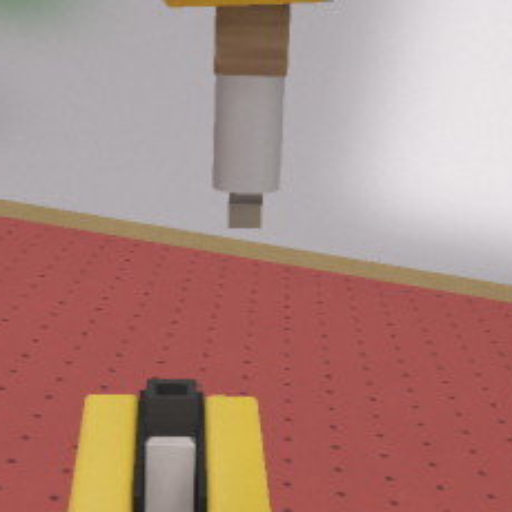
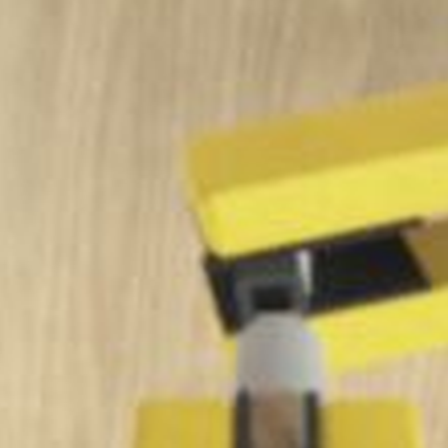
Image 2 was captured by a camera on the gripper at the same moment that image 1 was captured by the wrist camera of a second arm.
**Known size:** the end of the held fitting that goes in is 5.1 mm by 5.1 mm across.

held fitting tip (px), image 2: x=281, y=331
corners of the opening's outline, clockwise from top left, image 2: x=248, y=289, x=288, y=283, x=294, y=319, x=254, y=325
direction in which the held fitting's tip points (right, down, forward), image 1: [-0.02, 0.95, 0.32]
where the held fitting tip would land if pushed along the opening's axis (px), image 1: x=238, y=396
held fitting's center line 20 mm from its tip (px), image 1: x=249, y=94
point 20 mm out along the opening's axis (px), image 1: x=173, y=274
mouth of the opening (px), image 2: x=271, y=304
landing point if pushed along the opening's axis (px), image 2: x=283, y=226
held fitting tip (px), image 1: x=244, y=224

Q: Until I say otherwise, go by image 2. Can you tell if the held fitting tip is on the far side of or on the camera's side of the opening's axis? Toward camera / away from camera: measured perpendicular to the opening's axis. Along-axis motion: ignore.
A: camera's side
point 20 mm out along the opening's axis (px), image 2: x=269, y=379
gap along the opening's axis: 29.1 mm
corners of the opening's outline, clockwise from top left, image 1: x=155, y=382, x=187, y=382, x=187, y=394, x=155, y=394
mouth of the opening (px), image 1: x=171, y=388

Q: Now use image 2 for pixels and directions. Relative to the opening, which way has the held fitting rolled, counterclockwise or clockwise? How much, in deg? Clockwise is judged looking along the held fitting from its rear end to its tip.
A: 4° clockwise

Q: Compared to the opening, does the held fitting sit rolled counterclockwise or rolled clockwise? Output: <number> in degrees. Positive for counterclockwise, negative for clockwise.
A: -4
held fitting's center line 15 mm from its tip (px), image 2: x=279, y=397

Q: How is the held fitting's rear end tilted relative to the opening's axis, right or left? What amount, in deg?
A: 0°
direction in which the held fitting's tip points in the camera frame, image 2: [-0.03, -0.42, 0.90]
